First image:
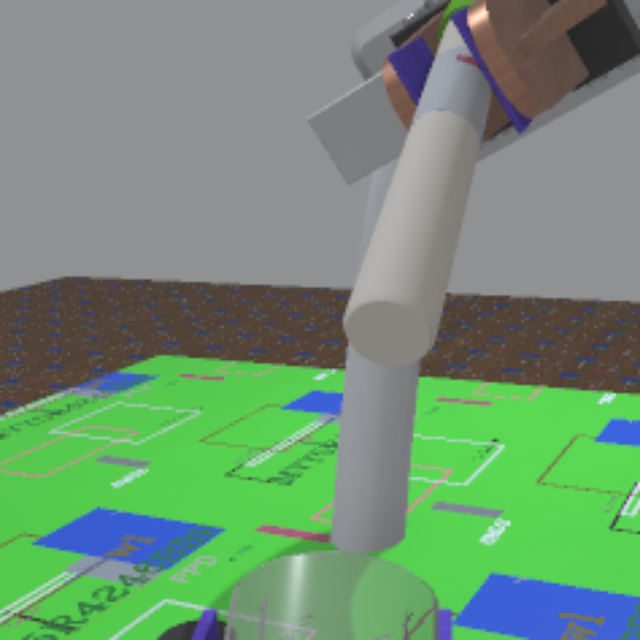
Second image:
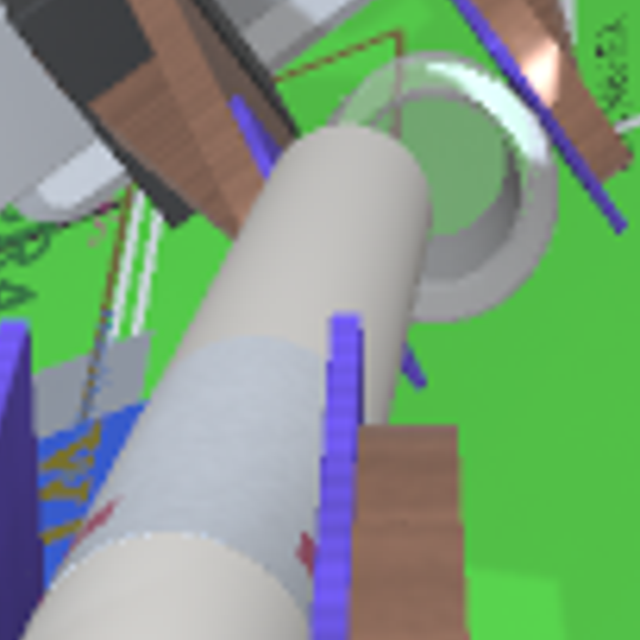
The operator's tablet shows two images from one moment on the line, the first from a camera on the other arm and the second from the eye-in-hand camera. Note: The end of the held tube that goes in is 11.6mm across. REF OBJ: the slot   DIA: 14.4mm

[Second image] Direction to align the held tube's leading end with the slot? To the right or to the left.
Right

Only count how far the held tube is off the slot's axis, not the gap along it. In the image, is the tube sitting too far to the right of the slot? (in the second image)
No

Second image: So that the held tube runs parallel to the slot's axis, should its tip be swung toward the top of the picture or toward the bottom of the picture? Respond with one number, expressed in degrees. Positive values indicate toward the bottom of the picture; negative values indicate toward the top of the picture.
10

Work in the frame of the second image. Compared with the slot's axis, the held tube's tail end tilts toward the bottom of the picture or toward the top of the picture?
Down

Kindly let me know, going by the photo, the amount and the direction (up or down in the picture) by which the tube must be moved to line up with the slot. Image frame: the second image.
Down, 1 mm

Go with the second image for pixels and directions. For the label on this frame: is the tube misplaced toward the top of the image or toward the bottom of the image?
Top
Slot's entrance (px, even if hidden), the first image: (335, 605)
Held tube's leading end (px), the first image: (387, 334)
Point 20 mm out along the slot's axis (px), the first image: (349, 441)
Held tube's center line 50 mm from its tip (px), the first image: (446, 133)
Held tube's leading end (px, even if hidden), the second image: (348, 208)
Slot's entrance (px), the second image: (433, 190)
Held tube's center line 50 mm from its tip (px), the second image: (245, 487)
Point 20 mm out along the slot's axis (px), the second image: (434, 210)
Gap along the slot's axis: 33 mm
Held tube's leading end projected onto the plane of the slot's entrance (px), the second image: (362, 176)
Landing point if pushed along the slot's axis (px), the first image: (374, 582)

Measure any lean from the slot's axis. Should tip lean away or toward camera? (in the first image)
away

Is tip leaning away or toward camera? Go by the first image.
toward
